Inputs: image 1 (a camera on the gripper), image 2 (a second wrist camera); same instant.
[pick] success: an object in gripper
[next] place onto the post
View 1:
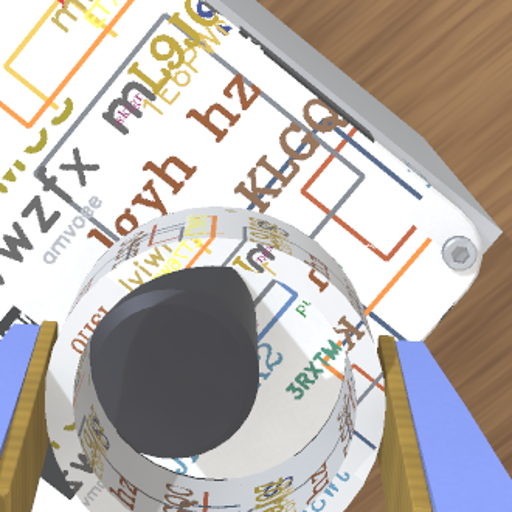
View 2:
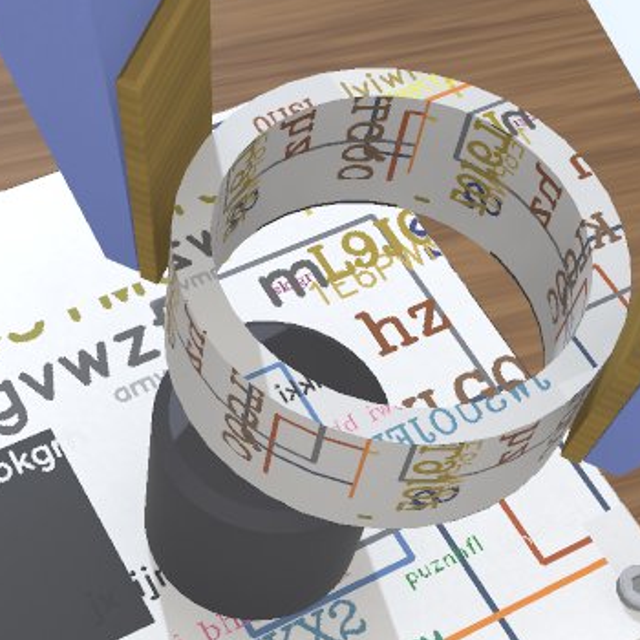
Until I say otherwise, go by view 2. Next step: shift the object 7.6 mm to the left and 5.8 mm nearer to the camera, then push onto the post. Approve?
Yes. It's already straight, so go ahead.
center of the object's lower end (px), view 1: (217, 356)
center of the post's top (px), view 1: (170, 379)
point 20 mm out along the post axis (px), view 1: (162, 437)
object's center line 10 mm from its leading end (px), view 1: (215, 384)
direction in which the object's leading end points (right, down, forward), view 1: [0.03, -0.11, 0.99]
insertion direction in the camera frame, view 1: [0.02, -0.12, 0.99]
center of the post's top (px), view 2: (275, 414)
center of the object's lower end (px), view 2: (372, 341)
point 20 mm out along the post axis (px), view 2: (299, 307)
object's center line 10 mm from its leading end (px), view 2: (389, 283)
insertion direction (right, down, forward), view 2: [-0.08, 0.49, 0.87]
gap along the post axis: 9.1 mm
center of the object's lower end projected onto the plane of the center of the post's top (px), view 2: (357, 387)
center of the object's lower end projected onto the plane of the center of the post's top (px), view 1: (217, 334)
